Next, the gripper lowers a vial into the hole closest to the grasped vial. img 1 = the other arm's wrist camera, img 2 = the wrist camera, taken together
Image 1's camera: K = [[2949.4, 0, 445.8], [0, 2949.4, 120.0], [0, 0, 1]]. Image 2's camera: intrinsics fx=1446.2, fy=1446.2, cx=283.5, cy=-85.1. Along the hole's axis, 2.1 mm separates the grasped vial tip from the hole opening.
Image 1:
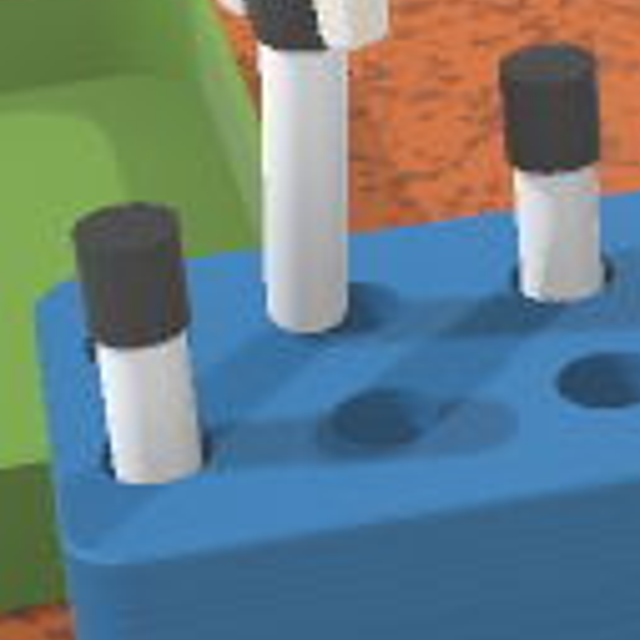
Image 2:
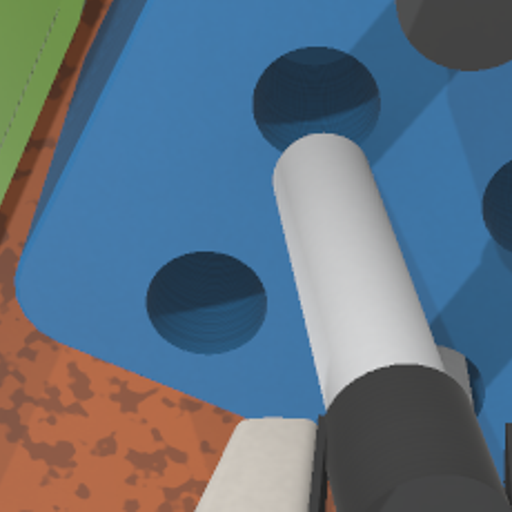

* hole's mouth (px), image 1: (351, 308)
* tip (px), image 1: (307, 311)
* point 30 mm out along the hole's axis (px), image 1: (326, 67)
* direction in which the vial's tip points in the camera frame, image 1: [-0.01, 0.85, 0.52]
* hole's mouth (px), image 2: (316, 104)
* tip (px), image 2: (319, 172)
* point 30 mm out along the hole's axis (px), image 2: (321, 291)
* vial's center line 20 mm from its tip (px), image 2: (356, 294)
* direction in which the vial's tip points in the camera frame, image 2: [-0.13, -0.33, 0.94]
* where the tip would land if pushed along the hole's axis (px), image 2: (319, 161)
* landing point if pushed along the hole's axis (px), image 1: (309, 327)
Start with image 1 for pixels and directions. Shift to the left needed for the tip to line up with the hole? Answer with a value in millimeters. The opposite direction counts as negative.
-5
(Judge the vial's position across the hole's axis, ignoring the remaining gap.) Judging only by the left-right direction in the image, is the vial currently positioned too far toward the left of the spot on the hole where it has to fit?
Yes
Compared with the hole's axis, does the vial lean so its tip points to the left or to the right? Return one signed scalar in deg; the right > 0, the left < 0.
-4
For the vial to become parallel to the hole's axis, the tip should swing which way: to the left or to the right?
right
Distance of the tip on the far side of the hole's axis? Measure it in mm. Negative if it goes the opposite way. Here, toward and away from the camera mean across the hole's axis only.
-3
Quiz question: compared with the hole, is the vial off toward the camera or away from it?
Toward it
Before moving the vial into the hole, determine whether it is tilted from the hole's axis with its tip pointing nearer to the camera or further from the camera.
further
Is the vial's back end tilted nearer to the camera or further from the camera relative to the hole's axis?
nearer
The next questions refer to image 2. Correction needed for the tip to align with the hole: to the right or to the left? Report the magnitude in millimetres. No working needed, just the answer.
0 mm
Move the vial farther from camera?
No
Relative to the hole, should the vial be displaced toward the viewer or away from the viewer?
Toward the viewer
